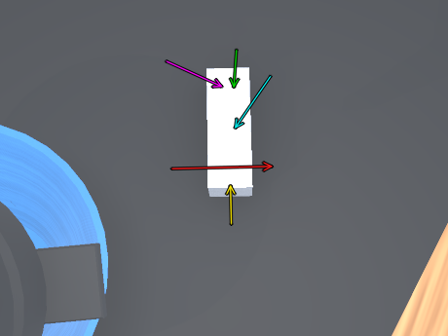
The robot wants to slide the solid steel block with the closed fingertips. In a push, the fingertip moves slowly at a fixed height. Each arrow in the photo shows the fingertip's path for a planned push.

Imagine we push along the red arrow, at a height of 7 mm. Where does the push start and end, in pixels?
From (171, 168) to (271, 166)

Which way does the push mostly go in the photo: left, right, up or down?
right

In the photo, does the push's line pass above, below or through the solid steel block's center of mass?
Below it

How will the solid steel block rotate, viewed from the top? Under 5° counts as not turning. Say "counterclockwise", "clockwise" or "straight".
counterclockwise
